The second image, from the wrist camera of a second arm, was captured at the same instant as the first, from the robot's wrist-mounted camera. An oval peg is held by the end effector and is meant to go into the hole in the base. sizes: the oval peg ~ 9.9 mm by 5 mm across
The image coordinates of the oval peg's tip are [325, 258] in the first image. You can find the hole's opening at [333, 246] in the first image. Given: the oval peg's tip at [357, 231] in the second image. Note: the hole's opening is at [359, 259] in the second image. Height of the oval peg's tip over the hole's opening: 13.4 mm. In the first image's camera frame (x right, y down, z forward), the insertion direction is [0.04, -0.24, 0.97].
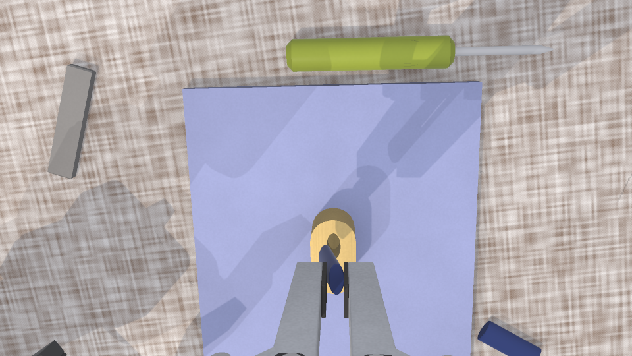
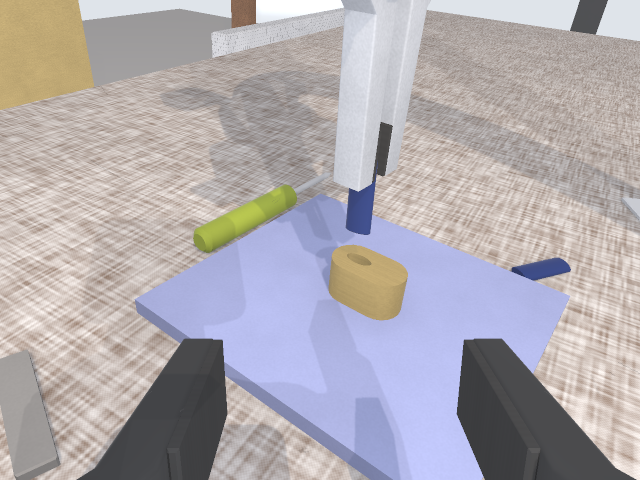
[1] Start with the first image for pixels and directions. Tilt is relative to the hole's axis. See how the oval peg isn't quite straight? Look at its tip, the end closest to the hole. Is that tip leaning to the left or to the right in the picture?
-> Left
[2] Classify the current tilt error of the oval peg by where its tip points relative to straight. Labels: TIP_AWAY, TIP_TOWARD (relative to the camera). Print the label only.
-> TIP_AWAY
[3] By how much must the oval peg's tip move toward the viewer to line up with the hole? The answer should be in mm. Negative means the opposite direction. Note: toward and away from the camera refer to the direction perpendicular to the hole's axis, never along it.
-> 0
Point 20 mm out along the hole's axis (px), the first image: [333, 267]
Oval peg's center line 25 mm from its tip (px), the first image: [336, 278]
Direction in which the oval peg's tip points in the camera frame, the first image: [-0.11, -0.11, 0.99]
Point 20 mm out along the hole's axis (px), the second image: [365, 212]
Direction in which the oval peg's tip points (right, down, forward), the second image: [-0.06, 0.93, 0.37]
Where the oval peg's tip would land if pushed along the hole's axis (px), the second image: [353, 261]
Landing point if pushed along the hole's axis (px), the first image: [326, 244]
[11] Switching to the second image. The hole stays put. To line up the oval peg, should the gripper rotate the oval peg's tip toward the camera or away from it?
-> Rotate the tip 11° away from the camera.
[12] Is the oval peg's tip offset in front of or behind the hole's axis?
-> In front
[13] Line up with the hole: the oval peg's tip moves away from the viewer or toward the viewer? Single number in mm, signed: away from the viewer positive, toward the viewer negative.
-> 2
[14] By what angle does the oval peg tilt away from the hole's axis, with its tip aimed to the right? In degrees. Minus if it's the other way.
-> 2
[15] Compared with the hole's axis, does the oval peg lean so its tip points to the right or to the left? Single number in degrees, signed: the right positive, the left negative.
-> 2
